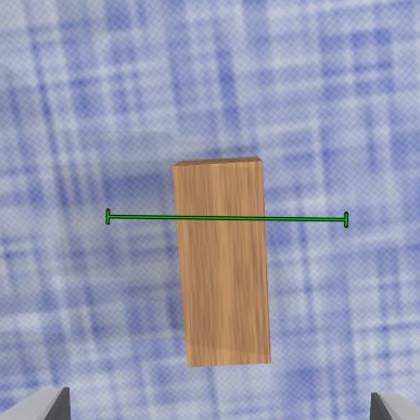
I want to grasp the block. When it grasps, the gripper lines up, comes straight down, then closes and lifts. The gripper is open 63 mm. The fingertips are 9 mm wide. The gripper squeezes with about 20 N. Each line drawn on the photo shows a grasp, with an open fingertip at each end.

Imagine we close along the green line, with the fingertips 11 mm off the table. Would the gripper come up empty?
No.
